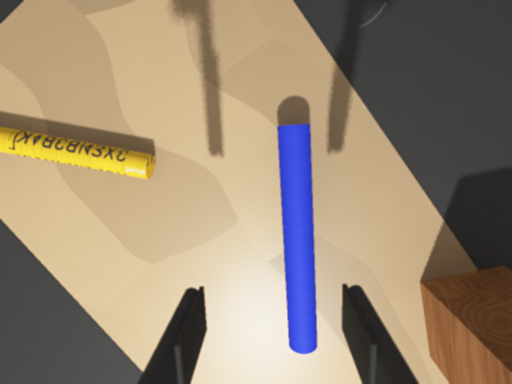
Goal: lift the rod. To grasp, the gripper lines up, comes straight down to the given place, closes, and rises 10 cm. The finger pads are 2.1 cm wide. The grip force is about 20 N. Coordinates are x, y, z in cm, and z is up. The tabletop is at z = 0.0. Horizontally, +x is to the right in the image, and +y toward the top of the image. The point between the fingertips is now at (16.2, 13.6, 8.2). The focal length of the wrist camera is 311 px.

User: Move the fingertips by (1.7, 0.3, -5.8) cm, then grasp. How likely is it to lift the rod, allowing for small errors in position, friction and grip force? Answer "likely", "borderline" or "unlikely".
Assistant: unlikely

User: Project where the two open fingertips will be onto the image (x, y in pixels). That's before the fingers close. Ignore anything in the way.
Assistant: (251, 251) and (348, 249)
